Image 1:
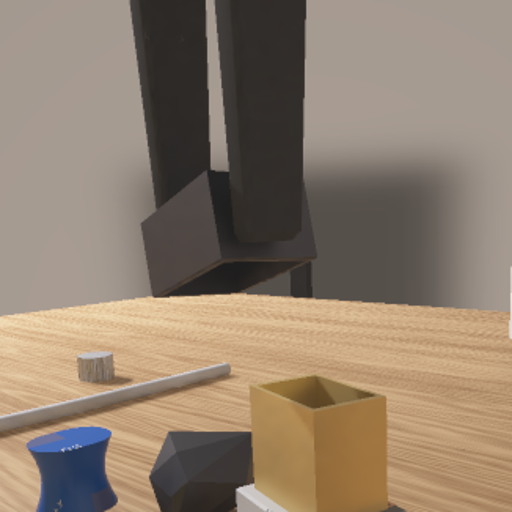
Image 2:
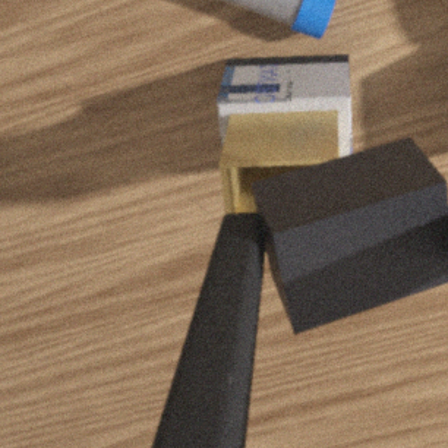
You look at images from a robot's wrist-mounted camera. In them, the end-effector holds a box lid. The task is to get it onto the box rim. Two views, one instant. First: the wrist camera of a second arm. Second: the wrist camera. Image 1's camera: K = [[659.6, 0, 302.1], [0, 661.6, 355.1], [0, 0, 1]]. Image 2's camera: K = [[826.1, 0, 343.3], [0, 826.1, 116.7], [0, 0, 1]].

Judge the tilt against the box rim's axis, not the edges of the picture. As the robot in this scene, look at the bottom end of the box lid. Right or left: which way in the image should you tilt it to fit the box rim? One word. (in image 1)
left
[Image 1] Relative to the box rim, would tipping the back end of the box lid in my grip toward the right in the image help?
Yes
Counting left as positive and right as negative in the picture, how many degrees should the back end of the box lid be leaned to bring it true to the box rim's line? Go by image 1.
-7.2°
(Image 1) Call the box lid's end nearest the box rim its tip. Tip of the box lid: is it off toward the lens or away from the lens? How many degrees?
Toward the lens, 15.7°
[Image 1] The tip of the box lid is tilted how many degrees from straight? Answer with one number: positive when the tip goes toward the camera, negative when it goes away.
+15.7°
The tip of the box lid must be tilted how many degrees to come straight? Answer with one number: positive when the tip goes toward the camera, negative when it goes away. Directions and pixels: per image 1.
-15.7°
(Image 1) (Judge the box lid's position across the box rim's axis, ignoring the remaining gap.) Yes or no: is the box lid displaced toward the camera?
No
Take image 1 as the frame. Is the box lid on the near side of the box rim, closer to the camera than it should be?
No
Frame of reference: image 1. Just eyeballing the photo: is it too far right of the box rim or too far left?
It's too far left.
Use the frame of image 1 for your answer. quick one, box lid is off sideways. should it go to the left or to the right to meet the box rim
to the right
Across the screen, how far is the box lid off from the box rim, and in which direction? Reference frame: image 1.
15.8 mm to the left
